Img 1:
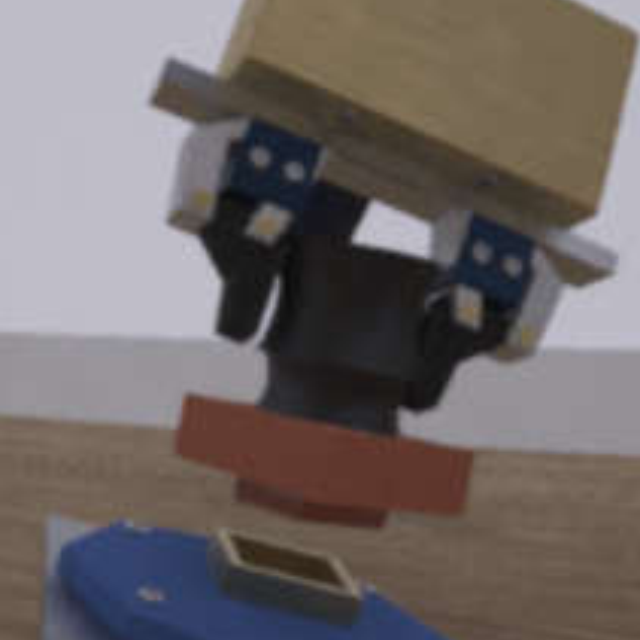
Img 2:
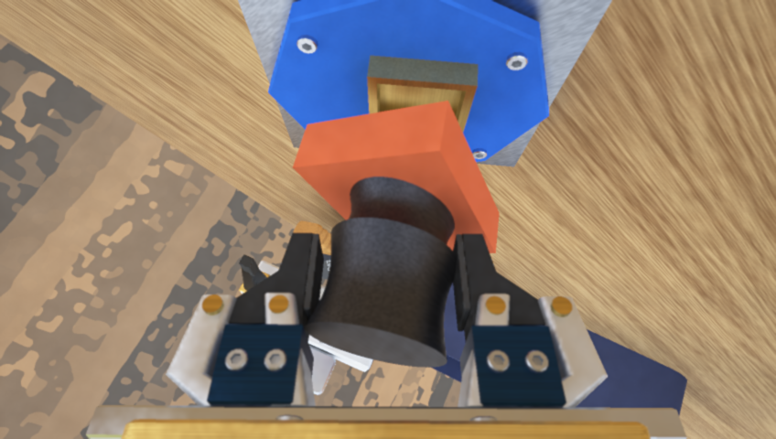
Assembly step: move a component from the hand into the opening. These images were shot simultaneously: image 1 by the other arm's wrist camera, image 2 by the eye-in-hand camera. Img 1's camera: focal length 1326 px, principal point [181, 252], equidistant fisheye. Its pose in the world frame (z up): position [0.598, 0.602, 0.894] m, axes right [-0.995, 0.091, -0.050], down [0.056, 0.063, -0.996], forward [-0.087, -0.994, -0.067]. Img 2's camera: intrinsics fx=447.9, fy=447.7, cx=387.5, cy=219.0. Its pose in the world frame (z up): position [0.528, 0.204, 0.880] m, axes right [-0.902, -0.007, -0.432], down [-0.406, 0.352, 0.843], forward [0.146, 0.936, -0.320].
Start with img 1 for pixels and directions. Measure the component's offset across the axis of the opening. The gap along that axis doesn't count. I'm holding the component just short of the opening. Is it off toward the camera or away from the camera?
It's off toward the camera.
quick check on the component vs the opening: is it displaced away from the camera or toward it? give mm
toward the camera, 4.0 mm
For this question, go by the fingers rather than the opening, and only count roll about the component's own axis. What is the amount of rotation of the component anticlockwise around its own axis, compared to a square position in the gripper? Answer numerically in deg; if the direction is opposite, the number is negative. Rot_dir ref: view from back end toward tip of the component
25
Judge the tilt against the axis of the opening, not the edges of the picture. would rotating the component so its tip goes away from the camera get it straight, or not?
yes
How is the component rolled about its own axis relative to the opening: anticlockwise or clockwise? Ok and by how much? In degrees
Anticlockwise, 26 degrees
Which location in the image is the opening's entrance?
[287, 561]
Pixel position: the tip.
[308, 514]
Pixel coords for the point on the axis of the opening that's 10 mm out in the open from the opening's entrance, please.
[300, 519]
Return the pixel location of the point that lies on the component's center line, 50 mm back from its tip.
[351, 289]
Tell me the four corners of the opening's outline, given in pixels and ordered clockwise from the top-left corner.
[227, 531], [328, 558], [350, 591], [241, 563]
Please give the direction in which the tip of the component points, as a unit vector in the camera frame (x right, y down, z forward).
[-0.19, 0.98, -0.06]
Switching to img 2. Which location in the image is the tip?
[414, 155]
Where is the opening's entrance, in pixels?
[418, 113]
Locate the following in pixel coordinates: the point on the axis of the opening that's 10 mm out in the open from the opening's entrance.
[415, 141]
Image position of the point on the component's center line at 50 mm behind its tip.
[383, 314]
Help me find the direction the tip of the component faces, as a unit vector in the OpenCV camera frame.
[0.19, -0.88, 0.44]
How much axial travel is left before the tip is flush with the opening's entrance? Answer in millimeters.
12.3 mm
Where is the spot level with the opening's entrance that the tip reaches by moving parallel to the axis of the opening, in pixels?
[417, 120]
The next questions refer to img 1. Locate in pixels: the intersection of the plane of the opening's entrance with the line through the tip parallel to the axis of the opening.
[290, 566]
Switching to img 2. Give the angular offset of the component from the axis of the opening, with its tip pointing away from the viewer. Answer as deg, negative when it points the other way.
6
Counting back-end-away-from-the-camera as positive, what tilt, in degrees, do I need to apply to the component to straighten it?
6 degrees
